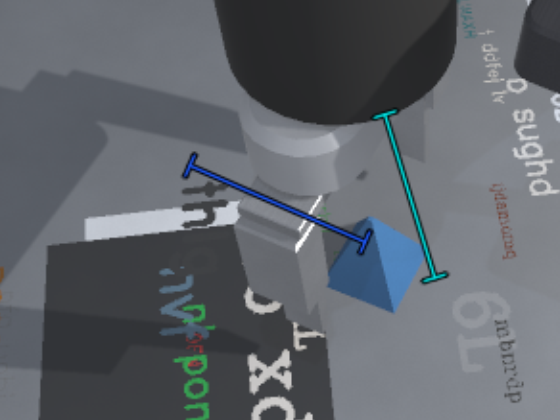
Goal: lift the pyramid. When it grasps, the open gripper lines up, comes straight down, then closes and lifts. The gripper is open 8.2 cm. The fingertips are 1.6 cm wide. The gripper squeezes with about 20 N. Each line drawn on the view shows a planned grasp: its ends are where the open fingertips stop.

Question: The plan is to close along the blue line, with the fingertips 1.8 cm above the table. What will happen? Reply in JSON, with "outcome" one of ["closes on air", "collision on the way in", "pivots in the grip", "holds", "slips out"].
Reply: {"outcome": "collision on the way in"}
